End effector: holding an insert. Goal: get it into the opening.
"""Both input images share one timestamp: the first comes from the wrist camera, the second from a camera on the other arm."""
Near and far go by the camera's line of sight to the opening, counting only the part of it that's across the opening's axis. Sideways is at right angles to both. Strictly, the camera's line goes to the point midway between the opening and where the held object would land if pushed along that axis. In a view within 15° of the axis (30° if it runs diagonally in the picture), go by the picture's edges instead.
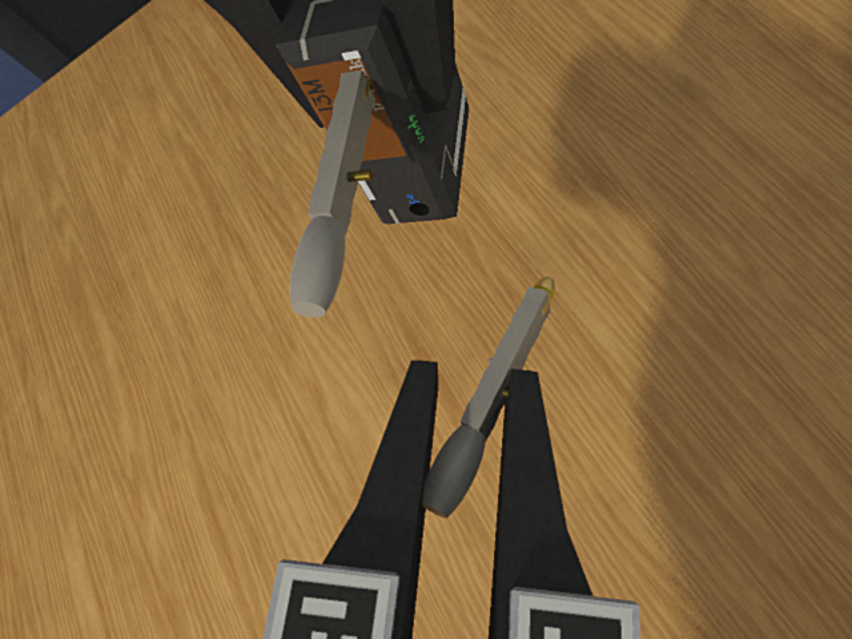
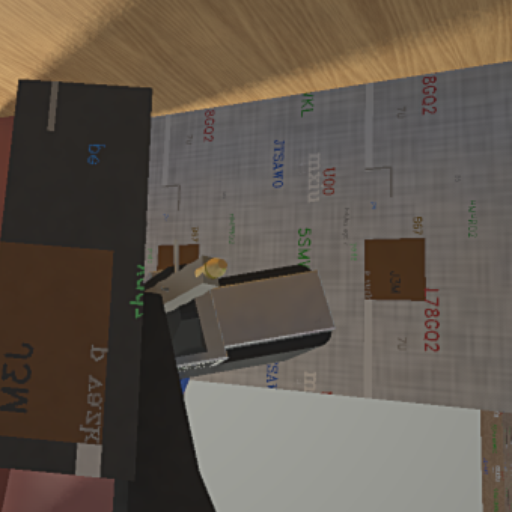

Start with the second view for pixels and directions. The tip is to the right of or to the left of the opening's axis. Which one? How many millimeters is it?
right, 28.3 mm

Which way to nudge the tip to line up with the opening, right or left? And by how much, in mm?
left, 28.3 mm

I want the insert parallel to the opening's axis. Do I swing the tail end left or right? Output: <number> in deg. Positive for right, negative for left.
+16

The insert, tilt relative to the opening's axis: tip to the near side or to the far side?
far side
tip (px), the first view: [549, 280]
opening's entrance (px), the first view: [419, 209]
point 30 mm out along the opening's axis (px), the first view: [402, 326]
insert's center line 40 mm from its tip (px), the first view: [459, 458]
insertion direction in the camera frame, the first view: [0.11, -0.90, 0.43]
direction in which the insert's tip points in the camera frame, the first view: [0.46, -0.80, 0.39]
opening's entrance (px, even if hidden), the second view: [88, 216]
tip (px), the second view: [222, 264]
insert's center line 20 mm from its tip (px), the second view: [176, 290]
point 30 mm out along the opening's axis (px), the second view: [82, 258]
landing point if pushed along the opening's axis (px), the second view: [248, 234]
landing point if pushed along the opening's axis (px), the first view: [551, 194]

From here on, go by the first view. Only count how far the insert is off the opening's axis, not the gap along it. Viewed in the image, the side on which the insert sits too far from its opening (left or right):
Right

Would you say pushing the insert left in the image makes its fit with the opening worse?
No
